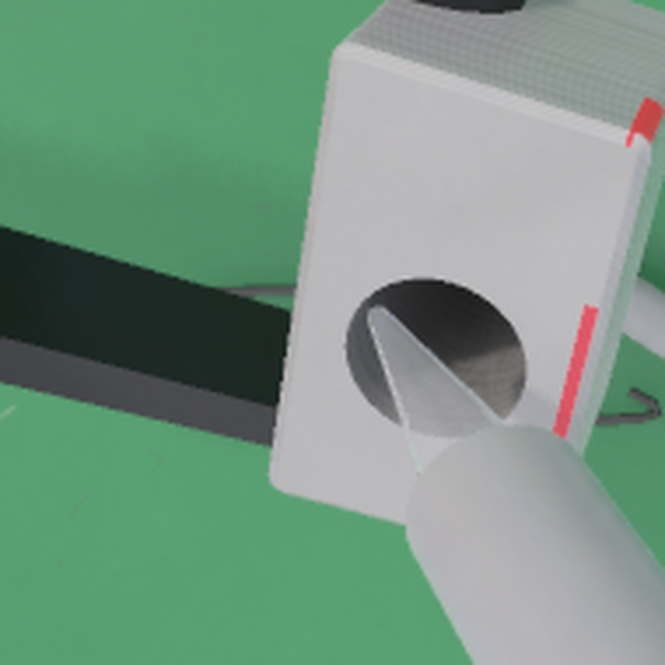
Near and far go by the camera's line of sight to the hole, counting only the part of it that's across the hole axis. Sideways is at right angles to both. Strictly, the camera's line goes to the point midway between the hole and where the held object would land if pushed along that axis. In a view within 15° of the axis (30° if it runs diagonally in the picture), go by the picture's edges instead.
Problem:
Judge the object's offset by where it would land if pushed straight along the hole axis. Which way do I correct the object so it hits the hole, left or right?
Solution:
right
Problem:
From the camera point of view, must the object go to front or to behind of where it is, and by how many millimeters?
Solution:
To behind, 7 mm
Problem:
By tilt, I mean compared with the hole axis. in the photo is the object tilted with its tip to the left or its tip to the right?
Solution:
left
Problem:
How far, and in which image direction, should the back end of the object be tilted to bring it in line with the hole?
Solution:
27° to the left
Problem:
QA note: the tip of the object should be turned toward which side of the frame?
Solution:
Right
